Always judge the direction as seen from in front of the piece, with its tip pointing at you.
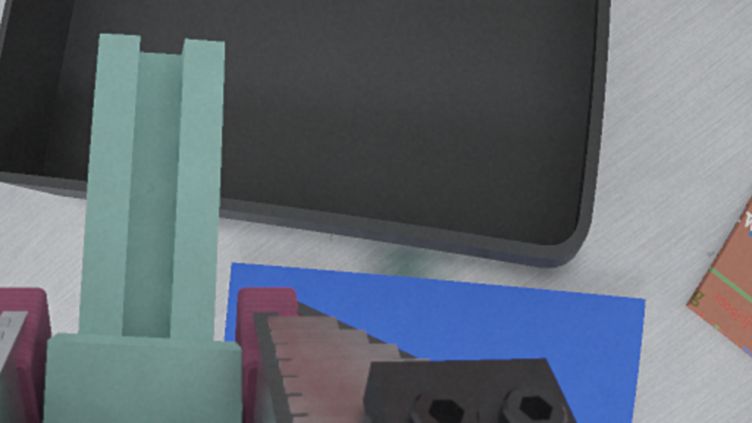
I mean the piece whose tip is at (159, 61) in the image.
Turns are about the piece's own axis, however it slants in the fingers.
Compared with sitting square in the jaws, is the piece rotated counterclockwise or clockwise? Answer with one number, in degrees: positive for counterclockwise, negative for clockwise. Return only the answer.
5

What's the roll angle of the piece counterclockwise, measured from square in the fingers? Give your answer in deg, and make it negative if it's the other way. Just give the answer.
5
